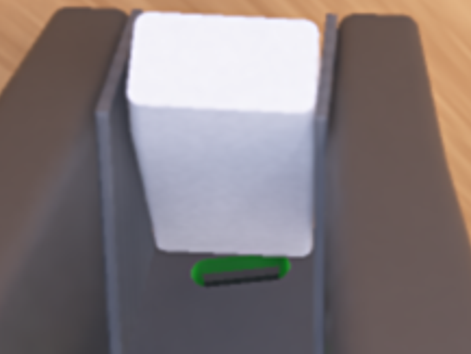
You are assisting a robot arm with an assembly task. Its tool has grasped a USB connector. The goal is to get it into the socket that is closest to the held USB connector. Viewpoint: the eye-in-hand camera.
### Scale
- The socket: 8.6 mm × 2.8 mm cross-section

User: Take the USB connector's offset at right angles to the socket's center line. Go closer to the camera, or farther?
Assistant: Closer.

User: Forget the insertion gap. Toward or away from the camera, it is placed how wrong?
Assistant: Too far away from the camera

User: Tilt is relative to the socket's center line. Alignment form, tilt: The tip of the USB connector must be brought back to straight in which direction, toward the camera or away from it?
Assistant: The tip must be brought back 11° toward the camera.

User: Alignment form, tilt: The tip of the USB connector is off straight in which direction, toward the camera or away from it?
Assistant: The tip is off straight by 11° away from the camera.

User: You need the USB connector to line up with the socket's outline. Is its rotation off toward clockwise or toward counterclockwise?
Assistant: It's off toward clockwise.

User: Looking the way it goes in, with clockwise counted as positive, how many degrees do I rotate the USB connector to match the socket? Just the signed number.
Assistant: -8
